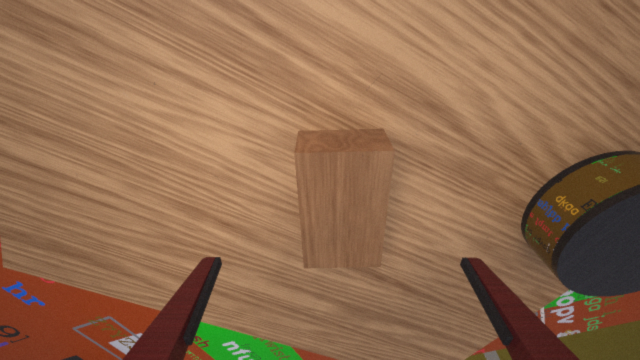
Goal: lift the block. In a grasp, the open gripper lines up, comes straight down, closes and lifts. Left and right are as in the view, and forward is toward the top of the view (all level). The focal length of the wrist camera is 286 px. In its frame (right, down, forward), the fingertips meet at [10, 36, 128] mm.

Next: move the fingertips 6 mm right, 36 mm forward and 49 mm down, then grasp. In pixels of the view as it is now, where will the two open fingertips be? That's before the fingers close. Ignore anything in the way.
[247, 141] and [450, 141]

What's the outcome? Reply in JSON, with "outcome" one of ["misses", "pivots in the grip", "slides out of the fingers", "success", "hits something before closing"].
{"outcome": "success"}
